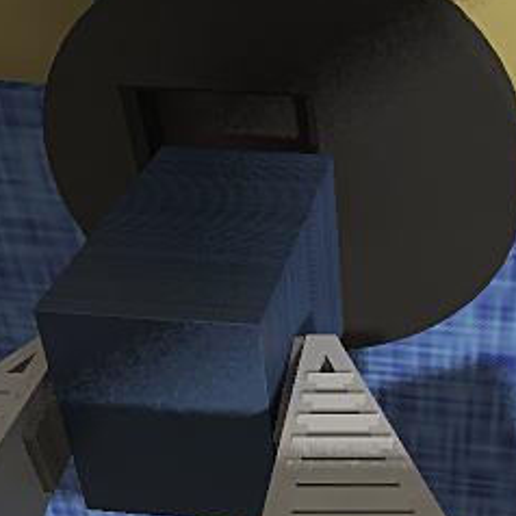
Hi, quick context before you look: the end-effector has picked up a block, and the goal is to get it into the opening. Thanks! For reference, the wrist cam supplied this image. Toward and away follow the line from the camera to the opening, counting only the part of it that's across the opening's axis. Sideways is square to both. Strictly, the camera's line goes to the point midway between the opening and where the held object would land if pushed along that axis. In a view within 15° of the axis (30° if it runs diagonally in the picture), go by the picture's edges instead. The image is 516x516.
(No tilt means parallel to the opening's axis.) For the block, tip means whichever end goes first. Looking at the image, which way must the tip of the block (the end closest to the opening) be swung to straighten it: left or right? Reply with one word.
left
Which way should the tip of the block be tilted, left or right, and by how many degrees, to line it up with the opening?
Left, 2.6 degrees
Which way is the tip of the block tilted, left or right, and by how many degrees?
Right, 2.6 degrees
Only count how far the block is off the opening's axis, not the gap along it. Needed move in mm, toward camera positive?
2 mm
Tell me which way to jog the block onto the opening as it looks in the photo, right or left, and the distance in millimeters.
Left, 8 millimeters
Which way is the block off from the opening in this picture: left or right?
right
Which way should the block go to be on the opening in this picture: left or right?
left
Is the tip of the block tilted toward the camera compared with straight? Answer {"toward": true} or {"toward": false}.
{"toward": false}
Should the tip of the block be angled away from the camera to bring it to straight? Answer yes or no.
no
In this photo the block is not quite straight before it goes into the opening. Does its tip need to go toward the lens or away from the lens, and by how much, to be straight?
Toward the lens, 4.4°
